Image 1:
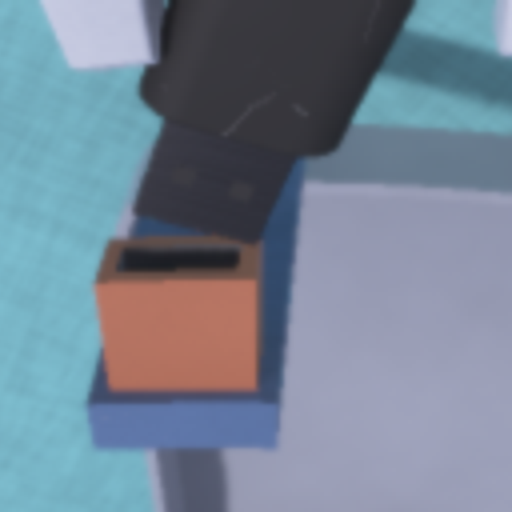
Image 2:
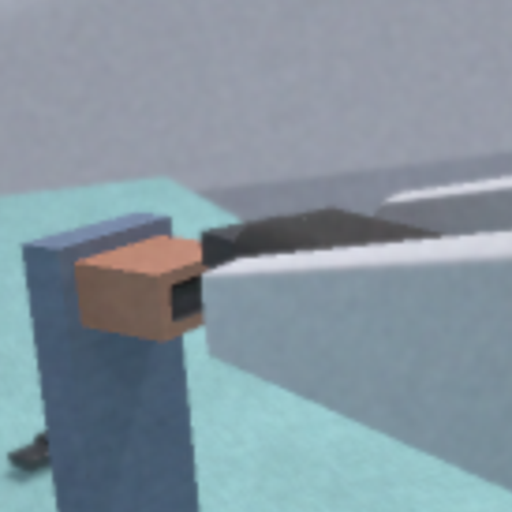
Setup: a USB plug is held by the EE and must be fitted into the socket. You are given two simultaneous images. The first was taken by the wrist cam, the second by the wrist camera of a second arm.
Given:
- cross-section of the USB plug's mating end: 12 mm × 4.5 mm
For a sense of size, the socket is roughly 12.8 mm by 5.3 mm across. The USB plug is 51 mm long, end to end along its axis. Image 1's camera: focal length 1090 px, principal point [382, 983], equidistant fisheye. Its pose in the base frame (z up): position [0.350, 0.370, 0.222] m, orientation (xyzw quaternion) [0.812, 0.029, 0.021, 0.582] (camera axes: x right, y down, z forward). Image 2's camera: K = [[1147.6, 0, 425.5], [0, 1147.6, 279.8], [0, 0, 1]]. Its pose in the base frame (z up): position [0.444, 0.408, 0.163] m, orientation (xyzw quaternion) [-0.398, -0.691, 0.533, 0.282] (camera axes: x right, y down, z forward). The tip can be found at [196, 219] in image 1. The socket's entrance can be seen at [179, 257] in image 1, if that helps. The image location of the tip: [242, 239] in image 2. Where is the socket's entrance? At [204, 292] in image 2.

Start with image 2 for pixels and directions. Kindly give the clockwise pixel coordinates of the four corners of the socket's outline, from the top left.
[168, 285], [233, 262], [236, 298], [172, 324]
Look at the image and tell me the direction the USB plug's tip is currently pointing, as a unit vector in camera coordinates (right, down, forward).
[-0.62, -0.18, 0.76]
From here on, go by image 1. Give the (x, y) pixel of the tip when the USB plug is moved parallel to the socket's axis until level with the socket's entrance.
[201, 305]
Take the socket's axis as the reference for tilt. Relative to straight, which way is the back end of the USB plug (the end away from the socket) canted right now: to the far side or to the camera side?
Camera side
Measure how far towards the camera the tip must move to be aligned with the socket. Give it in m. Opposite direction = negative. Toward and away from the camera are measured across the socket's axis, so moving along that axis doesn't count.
-0.010
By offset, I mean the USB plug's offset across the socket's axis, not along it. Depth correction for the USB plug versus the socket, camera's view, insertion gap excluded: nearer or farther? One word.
farther
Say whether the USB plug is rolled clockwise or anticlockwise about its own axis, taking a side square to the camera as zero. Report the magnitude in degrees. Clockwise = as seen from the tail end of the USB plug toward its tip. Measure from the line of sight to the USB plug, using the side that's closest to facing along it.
4.2 degrees anticlockwise
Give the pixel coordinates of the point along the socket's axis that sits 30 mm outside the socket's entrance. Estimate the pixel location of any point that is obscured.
[163, 3]
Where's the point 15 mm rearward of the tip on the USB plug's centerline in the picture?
[250, 89]
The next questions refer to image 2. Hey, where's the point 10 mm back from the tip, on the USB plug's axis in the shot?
[284, 252]
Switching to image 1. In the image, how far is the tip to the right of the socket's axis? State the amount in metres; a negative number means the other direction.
+0.002
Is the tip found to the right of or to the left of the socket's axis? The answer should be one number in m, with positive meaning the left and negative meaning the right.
-0.002
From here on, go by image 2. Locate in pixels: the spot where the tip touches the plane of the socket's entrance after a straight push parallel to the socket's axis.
[180, 231]
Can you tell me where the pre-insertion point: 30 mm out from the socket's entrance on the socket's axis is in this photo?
[389, 322]
